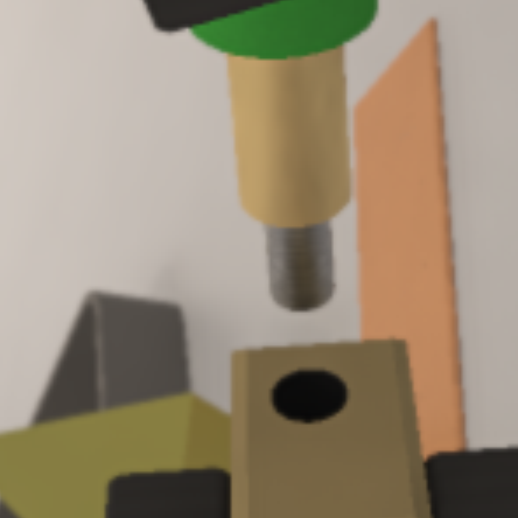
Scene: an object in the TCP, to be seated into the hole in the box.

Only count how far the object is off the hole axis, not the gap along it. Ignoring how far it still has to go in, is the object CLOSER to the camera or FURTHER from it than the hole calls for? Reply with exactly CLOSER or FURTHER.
FURTHER
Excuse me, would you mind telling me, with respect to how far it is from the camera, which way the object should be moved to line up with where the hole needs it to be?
Nearer the camera
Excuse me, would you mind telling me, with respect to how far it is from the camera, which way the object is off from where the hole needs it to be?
Too far from the camera
